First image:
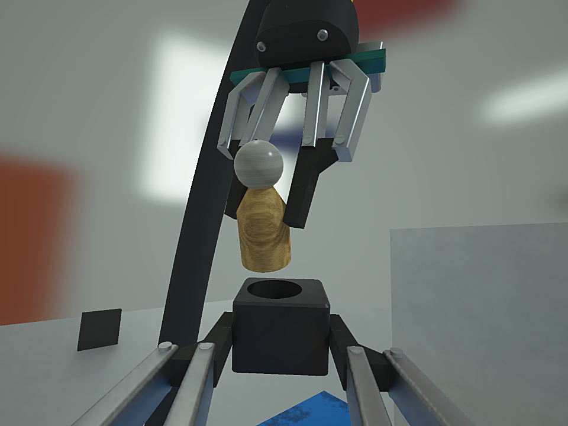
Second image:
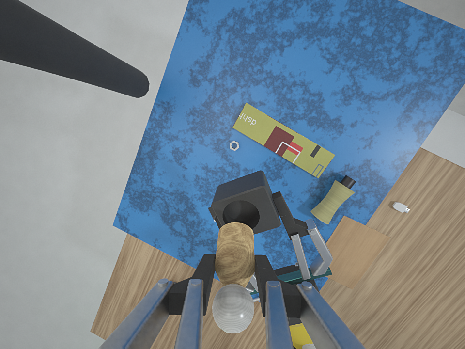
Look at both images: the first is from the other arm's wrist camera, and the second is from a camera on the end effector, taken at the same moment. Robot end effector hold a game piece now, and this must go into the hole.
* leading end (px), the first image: [266, 260]
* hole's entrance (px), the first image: [274, 288]
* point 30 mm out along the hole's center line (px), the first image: [276, 231]
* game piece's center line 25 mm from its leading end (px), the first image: [263, 213]
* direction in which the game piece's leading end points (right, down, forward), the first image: [0.05, 0.95, 0.29]
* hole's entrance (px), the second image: [240, 216]
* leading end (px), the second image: [236, 233]
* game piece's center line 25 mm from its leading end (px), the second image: [234, 266]
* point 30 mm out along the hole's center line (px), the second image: [238, 242]
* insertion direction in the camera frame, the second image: [0.08, -0.37, 0.92]
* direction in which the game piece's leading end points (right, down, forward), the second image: [0.05, -0.60, 0.80]
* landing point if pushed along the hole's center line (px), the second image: [237, 221]
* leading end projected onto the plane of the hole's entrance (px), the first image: [266, 289]
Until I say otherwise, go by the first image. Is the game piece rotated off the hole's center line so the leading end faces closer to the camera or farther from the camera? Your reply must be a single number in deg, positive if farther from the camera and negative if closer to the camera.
14
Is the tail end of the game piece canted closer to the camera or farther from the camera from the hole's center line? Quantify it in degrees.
14° closer
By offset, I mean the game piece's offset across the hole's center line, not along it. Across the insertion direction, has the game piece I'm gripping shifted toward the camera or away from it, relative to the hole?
It has shifted toward the camera.
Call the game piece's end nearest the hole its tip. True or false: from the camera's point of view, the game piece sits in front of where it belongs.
True
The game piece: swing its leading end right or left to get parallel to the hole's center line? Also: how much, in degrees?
5° left
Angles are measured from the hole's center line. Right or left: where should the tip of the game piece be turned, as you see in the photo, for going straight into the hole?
left
